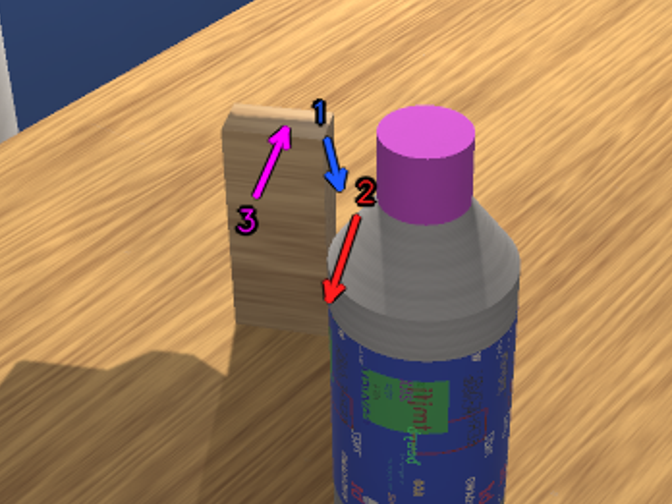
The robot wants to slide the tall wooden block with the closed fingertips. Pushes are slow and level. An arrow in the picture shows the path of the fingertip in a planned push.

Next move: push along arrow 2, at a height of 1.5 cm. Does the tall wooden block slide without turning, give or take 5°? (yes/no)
no
